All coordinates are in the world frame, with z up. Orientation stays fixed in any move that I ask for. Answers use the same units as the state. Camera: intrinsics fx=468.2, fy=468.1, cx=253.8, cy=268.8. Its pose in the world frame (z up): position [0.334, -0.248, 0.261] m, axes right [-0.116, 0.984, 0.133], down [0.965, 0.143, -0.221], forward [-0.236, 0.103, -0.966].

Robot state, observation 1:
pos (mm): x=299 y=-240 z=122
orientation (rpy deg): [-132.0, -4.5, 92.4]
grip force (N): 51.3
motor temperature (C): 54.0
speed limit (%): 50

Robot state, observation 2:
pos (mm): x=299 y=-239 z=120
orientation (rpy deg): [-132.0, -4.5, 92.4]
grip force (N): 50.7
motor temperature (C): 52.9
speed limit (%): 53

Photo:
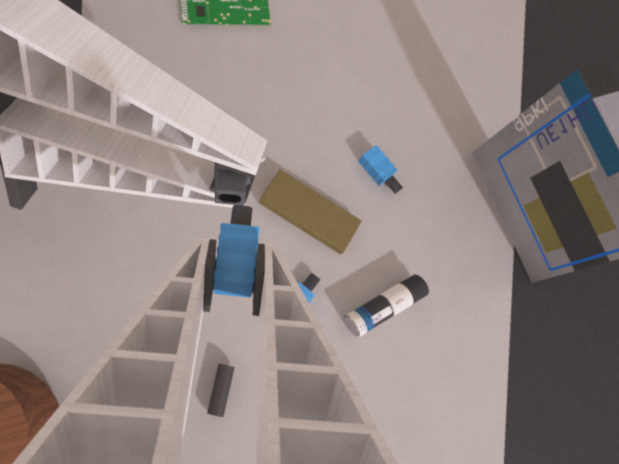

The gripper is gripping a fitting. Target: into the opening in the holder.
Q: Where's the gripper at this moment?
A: x=299 y=-239 z=120
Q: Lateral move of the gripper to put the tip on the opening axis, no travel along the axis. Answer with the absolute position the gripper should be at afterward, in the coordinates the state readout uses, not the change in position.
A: x=302 y=-243 z=113
